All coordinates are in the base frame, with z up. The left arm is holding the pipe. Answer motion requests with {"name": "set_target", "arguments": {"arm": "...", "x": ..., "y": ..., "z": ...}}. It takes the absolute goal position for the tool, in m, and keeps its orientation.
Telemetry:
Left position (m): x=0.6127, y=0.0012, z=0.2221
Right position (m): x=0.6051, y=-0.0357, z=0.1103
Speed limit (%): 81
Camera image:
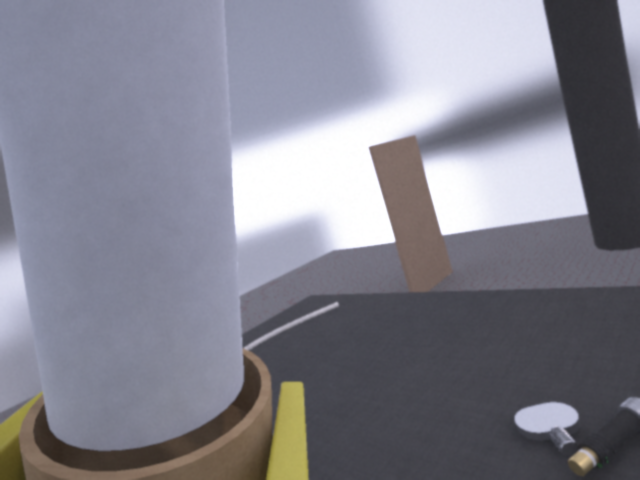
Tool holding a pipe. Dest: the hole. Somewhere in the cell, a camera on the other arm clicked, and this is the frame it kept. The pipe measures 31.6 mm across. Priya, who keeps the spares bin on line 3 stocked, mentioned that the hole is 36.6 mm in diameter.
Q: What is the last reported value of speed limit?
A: 81%
